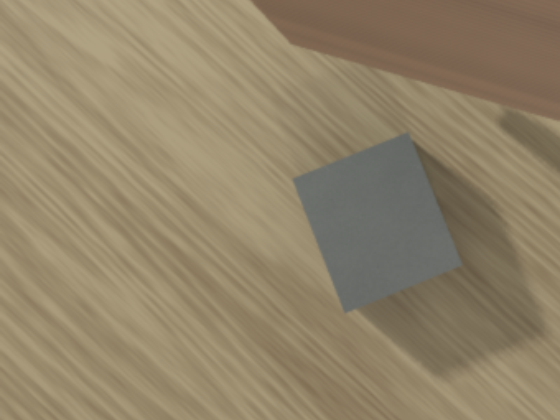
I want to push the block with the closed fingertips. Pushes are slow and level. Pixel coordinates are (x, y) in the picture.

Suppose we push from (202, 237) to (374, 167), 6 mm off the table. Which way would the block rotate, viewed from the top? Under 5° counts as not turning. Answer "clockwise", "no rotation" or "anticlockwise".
clockwise
